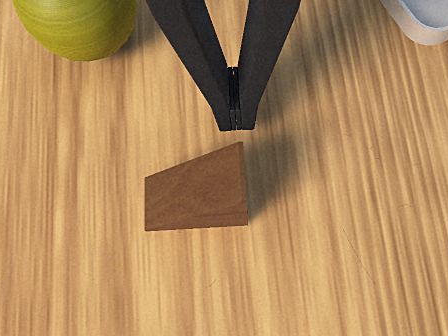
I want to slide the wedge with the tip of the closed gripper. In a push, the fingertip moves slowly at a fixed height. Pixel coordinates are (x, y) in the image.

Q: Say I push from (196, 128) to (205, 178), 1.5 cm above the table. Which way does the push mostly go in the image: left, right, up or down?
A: down

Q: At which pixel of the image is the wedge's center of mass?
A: (207, 193)

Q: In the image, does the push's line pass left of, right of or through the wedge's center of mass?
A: Through it

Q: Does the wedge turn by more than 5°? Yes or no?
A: No
